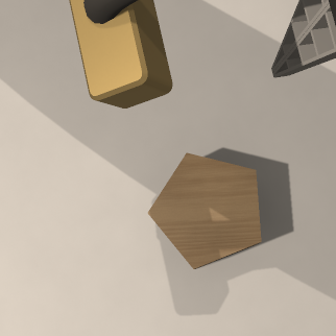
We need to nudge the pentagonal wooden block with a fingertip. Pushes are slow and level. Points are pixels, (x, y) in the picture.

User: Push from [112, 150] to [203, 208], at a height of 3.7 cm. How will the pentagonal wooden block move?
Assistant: It slides along with almost no turn.
